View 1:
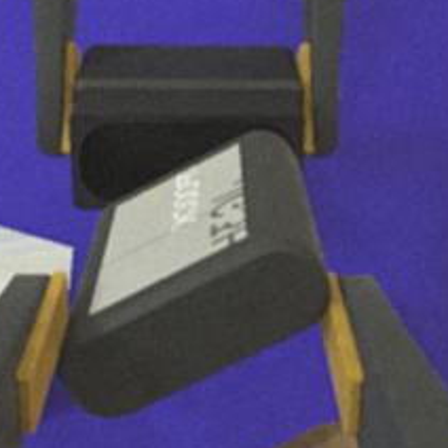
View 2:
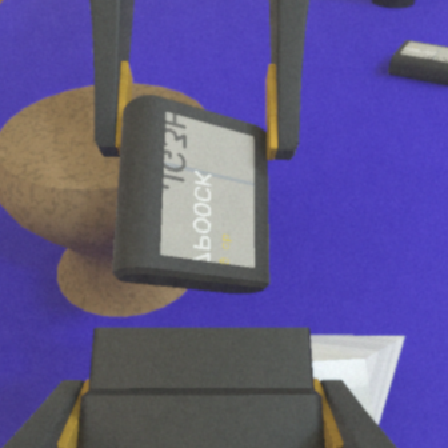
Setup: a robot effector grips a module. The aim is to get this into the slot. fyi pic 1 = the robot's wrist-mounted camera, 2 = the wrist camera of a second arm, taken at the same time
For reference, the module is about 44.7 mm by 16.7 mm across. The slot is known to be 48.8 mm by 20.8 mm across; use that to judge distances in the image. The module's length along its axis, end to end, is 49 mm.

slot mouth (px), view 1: [187, 163]
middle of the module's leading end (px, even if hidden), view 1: [197, 198]
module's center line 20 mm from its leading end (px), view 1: [196, 244]
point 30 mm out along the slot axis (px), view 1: [185, 241]
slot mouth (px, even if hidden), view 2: [202, 337]
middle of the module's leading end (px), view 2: [194, 285]
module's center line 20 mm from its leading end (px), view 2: [196, 215]
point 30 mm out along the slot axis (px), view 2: [203, 232]
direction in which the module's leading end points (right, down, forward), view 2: [-0.01, 0.97, -0.25]
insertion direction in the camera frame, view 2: [0.00, 0.93, -0.37]
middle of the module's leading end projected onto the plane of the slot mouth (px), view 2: [193, 338]
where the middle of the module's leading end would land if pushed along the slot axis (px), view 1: [198, 164]
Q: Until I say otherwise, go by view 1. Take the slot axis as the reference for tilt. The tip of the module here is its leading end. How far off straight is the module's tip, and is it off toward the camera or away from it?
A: 7.2°, away from the camera
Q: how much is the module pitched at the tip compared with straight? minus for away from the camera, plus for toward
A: -7.2°
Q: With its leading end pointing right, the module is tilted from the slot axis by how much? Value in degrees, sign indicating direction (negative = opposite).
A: 1.0
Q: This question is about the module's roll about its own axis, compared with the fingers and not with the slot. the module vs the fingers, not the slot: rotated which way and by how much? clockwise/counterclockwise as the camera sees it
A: counterclockwise, 29.4°
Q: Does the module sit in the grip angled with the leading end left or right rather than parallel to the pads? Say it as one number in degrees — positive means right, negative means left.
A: 0.0
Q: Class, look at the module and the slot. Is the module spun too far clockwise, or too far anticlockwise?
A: anticlockwise
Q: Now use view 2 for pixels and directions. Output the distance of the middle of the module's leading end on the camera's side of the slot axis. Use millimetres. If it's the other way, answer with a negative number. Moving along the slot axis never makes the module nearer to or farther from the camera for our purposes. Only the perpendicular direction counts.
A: -0.2
